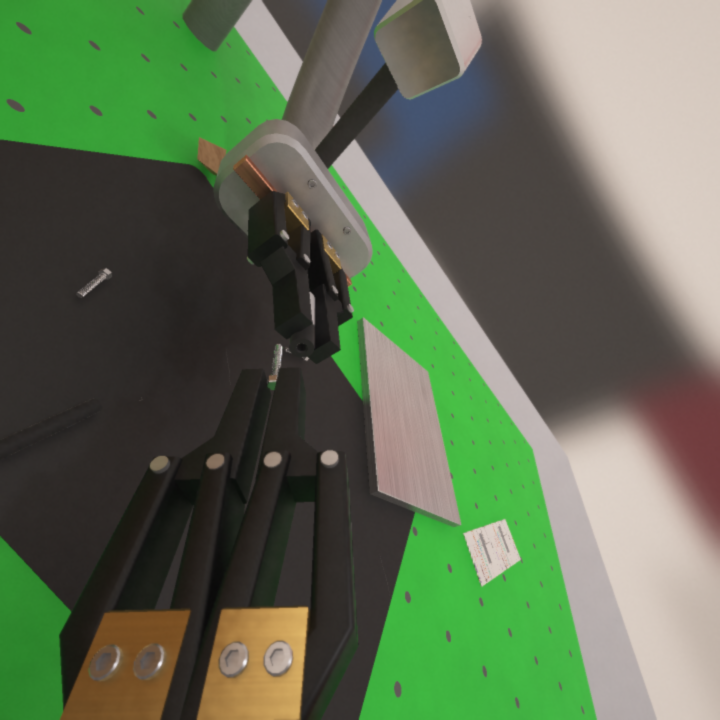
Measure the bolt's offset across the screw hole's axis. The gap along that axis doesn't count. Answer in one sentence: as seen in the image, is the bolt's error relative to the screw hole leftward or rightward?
Its error is leftward.

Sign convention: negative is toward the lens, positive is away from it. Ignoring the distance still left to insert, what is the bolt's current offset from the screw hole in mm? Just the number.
-3.4

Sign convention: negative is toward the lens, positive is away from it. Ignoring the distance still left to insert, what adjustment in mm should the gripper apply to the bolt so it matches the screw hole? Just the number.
3.4
